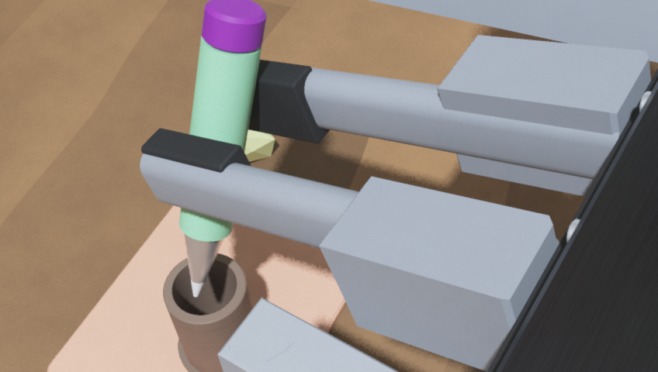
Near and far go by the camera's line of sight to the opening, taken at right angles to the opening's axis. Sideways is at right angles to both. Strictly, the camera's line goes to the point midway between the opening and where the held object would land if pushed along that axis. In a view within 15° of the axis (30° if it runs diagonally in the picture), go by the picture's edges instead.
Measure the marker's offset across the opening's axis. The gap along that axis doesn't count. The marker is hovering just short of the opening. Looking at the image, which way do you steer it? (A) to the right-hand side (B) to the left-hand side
A
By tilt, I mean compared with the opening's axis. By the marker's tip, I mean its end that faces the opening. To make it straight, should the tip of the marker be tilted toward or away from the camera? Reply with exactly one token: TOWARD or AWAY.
AWAY
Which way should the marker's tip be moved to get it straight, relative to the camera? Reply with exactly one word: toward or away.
away
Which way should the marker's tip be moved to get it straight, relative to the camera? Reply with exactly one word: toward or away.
away
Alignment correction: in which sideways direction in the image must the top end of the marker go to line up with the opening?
Left
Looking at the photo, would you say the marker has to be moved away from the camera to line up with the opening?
Yes
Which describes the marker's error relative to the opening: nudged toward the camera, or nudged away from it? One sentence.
It's nudged toward the camera.
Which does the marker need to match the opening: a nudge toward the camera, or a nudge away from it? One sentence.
It needs a nudge away from the camera.
